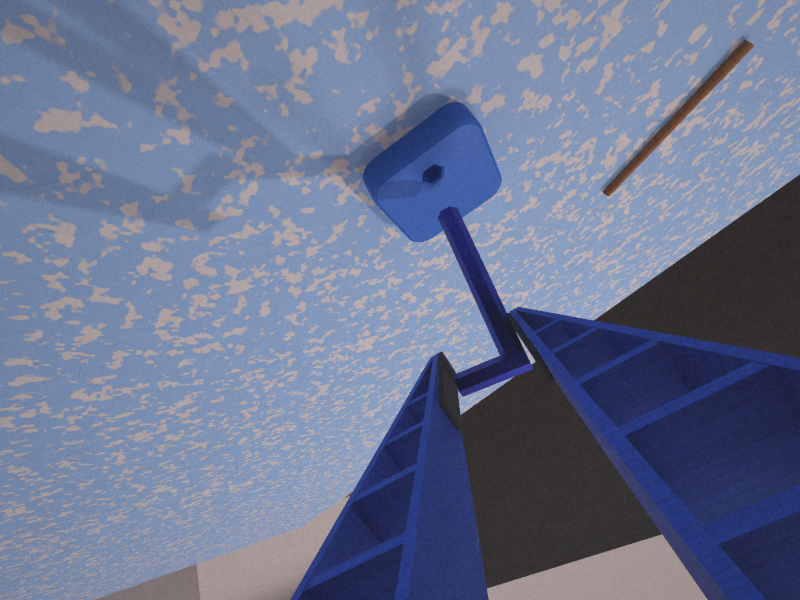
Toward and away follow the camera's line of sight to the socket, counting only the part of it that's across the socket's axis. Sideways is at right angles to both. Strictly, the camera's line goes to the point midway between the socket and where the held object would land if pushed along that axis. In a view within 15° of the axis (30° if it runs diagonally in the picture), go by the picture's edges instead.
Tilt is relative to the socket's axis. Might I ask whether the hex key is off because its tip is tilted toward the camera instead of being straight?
Yes
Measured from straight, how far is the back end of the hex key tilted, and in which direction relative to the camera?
11°, away from the camera
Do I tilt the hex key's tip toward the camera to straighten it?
No.
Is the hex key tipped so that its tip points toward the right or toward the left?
Its tip points toward the right.
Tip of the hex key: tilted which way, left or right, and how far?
7° to the right
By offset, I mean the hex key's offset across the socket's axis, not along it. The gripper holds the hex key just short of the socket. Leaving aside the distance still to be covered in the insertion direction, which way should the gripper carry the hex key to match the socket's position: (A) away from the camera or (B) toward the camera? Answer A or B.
B
